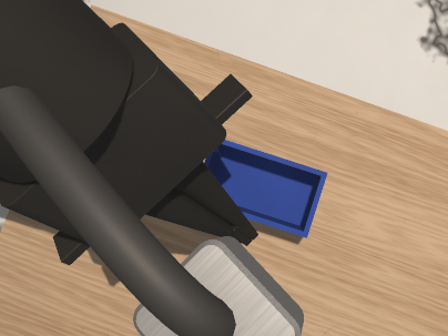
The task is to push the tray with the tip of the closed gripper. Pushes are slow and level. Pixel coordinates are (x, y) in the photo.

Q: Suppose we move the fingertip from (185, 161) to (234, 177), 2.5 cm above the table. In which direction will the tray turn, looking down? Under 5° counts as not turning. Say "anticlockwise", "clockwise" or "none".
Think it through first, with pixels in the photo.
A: In the photo, it goes mostly right.
The center of mass is at (262, 186).
The push's line passes through the center of mass.
Pushing right, through the center of mass, slides it with almost no turn.
Answer: none
